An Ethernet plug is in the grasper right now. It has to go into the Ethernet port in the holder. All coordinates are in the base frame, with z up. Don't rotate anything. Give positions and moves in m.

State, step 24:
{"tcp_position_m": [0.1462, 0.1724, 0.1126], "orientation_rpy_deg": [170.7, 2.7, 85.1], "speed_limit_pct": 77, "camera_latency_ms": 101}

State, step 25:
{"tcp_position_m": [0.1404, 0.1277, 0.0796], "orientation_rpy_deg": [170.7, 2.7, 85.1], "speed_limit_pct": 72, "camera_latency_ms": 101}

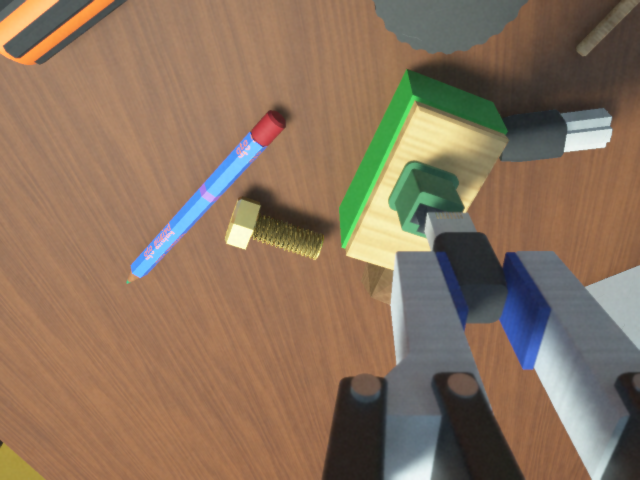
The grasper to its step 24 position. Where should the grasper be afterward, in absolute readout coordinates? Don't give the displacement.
[0.1462, 0.1724, 0.1126]

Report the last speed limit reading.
72%
